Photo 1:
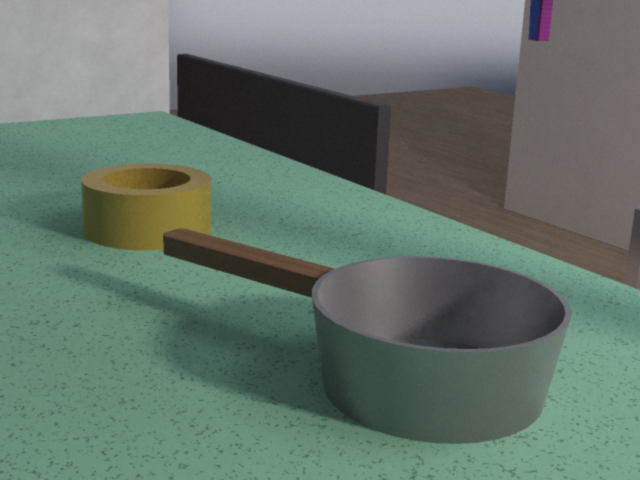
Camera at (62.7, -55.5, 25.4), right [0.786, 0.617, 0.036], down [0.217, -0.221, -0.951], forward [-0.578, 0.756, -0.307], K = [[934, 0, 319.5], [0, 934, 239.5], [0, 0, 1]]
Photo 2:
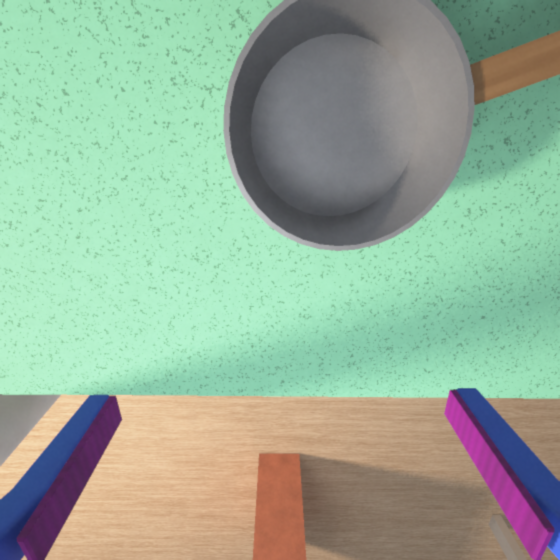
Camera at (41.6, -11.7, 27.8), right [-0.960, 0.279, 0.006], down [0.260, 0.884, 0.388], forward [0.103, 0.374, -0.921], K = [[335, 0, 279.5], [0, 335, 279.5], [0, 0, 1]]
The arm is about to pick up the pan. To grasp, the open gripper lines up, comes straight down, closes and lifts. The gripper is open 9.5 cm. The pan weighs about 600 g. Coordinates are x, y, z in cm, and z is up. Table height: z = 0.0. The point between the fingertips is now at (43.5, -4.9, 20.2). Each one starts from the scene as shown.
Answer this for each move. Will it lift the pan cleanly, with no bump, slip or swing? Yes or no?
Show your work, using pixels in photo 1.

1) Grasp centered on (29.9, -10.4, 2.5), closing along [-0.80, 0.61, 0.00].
Open fingertips: (320, 286) and (360, 342)
Their height above the table: 2.5 cm
Way in: clear.
The fingers overlap it by 3.2 cm from their tips.
Width at the pads: 1.6 cm
Once gripped, the pads press on it about 30° from head-on.
Weight: about 600 g
Center of mass: (421, 350), 6.3 cm horizontally from the middle of where it's gripped
That's more twist than the pads can resist.
Answer: No

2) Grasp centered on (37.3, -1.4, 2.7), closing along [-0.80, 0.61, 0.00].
Open fingertips: (477, 277) and (539, 330)
Their height above the table: 2.7 cm
Way in: a finger hits the pan at (546, 285).
Answer: No
